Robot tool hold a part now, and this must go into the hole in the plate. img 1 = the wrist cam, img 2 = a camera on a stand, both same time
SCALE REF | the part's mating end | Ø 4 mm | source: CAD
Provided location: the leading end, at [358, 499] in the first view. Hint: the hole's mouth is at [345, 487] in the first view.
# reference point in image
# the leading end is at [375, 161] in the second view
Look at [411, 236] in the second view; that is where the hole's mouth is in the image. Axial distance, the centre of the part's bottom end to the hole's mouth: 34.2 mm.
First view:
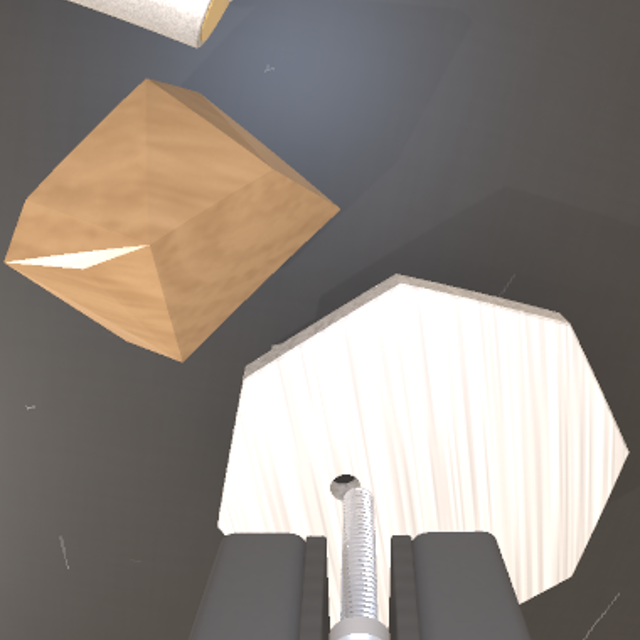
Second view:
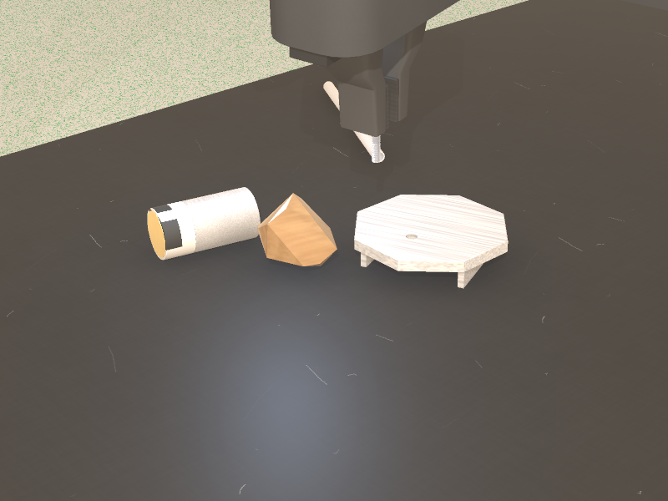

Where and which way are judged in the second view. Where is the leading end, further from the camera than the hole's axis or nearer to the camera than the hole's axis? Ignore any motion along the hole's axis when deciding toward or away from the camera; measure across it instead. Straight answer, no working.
Further
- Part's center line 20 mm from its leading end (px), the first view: [359, 611]
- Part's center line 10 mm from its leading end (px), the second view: [376, 142]
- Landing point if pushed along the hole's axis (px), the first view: [340, 386]
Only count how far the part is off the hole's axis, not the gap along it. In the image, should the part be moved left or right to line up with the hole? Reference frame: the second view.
Right
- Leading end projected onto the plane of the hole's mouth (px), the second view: [375, 226]
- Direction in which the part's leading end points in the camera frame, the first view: [-0.01, -0.56, 0.83]
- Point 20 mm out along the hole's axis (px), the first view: [354, 555]
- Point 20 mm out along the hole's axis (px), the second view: [412, 198]
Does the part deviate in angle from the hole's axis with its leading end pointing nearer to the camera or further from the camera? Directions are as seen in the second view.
Further
